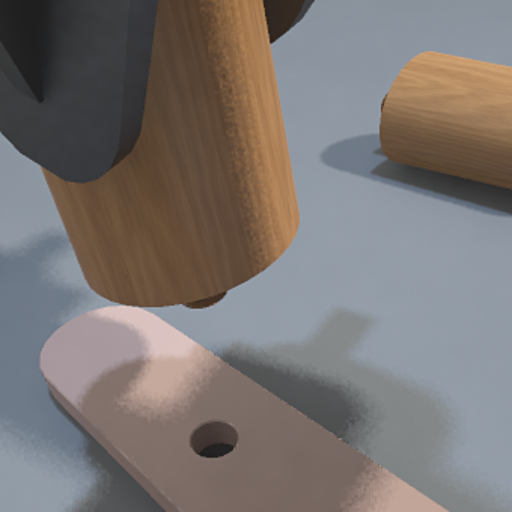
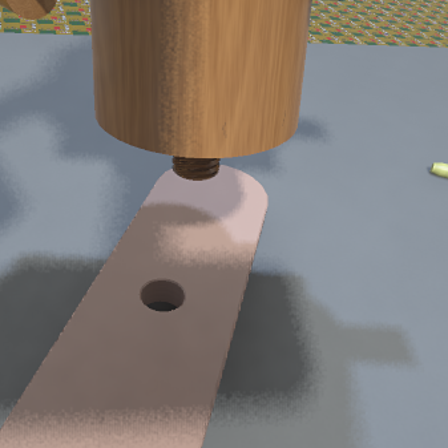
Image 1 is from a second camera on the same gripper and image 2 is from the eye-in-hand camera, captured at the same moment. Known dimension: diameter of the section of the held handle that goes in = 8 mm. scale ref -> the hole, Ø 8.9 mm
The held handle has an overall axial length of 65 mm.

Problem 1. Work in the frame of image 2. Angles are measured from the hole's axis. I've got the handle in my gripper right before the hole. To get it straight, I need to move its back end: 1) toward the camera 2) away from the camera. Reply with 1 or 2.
1
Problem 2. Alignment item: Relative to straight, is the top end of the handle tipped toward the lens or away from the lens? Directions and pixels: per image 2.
The top end is tipped 3° away from the lens.
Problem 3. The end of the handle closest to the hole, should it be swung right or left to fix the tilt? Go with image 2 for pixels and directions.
It should be swung left.
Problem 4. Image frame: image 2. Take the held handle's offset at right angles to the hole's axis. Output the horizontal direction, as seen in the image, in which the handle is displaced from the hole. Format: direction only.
right
